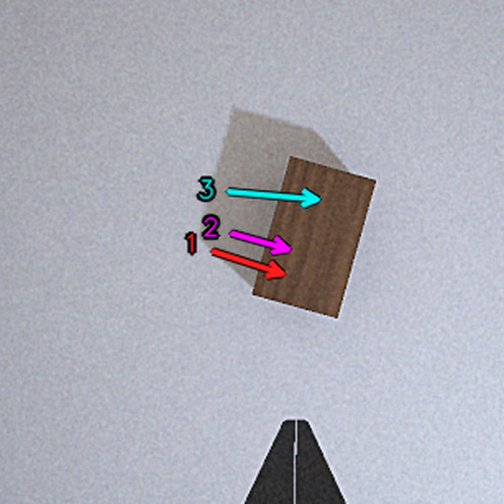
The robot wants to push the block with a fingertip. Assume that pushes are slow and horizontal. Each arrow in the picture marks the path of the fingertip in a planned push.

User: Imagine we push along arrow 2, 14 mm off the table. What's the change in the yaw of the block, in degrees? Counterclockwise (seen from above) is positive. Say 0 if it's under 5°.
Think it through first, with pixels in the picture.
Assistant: The push goes from [232, 233] to [287, 249].
In the picture, it goes mostly right.
The center of mass is at [312, 239].
The push's line passes below the center of mass.
Pushing right, below the center of mass, turns it counterclockwise.
Answer: 23
